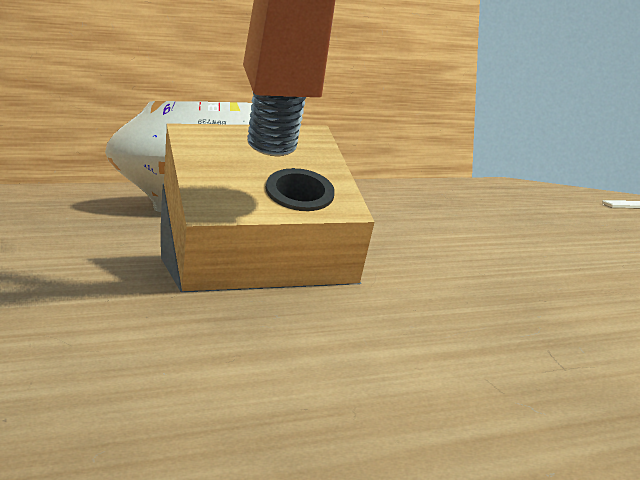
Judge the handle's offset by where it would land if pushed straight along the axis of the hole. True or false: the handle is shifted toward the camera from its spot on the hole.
True
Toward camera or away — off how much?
9 mm toward the camera.
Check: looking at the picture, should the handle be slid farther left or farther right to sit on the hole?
Farther right
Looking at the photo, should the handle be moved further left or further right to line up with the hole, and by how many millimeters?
Further right, 11 mm
